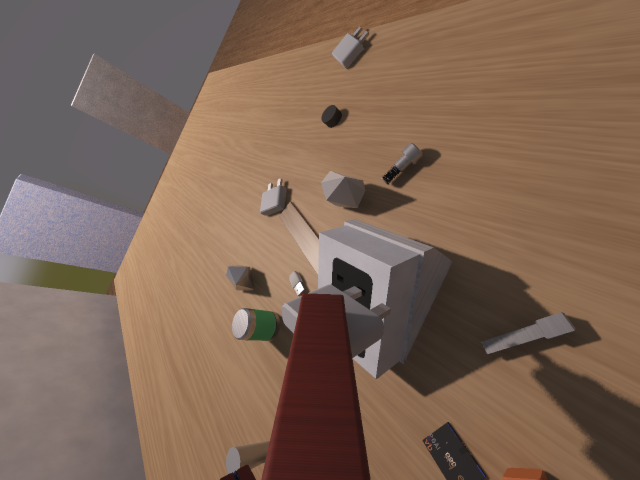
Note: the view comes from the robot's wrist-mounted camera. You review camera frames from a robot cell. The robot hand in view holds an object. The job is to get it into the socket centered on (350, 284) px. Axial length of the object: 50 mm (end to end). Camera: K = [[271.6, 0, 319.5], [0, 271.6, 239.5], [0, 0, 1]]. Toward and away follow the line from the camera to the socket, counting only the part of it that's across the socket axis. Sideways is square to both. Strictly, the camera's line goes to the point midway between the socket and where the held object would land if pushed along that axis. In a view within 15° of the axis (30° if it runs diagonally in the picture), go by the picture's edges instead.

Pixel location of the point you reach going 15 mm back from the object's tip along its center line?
[354, 308]

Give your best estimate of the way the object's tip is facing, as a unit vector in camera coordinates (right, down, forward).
[0.78, -0.23, 0.59]

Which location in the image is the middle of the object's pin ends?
[371, 299]

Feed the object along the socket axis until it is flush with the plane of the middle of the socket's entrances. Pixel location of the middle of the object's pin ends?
[388, 289]

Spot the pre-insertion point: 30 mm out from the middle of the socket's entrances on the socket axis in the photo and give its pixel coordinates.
[318, 299]

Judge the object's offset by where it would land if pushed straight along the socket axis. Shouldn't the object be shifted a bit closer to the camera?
No

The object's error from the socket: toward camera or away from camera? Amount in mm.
Toward camera, 32.6 mm.

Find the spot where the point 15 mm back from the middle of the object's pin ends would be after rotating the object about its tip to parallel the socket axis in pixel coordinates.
[354, 308]

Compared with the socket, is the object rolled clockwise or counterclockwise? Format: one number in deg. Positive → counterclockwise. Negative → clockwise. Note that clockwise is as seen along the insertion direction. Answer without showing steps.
0
